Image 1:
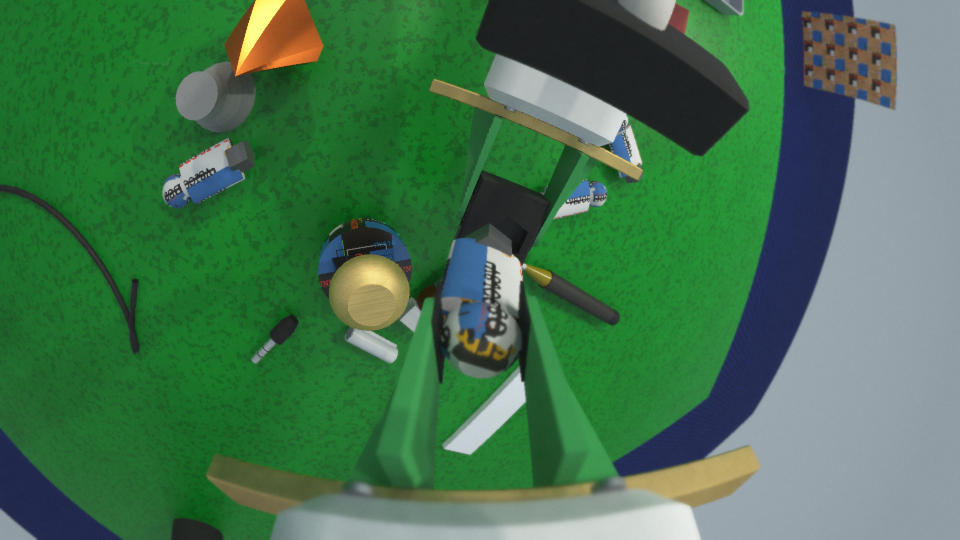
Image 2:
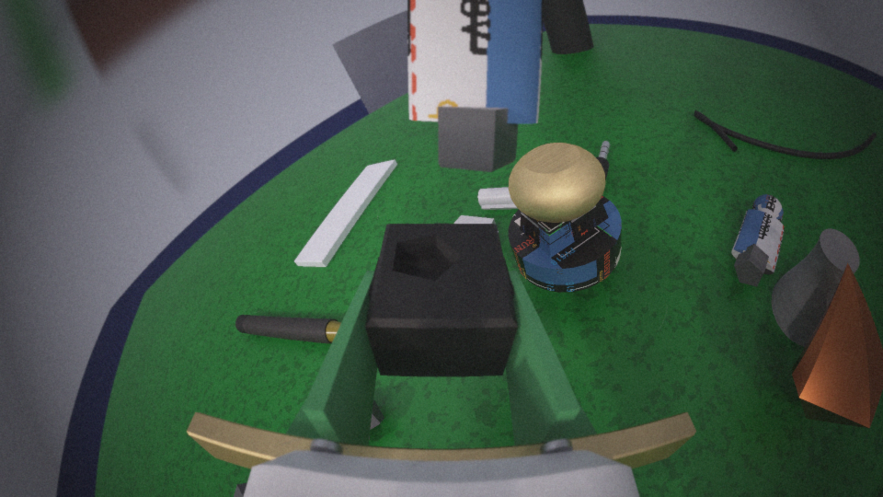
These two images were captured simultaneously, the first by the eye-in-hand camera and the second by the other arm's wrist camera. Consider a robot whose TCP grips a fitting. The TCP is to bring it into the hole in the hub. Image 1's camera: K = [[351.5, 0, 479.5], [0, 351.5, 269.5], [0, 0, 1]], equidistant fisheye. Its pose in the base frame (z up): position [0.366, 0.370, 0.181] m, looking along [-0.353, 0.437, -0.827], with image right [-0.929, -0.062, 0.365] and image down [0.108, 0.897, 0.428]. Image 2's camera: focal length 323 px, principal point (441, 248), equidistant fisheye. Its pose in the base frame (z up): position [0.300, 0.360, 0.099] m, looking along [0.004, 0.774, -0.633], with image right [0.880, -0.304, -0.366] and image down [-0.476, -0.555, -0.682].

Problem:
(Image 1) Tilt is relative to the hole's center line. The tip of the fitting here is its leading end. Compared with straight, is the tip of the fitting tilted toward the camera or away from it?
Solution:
The tip is tilted 8° toward the camera.
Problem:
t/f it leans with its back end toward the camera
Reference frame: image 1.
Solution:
false
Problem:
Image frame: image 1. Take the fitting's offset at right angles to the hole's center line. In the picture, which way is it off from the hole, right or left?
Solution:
left
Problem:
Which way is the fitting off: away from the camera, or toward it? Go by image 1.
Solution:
toward
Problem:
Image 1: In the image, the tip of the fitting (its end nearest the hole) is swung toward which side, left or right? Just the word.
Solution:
right
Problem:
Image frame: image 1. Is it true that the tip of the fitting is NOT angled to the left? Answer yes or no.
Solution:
yes
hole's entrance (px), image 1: (507, 237)
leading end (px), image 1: (487, 244)
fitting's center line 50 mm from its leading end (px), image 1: (481, 329)
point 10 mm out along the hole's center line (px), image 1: (509, 243)
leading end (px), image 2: (473, 160)
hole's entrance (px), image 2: (424, 255)
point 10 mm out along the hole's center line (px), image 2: (423, 225)
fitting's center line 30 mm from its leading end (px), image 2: (476, 18)
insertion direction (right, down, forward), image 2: [0.00, 0.77, 0.64]
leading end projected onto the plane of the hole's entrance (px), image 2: (467, 260)
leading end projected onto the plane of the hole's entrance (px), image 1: (486, 225)
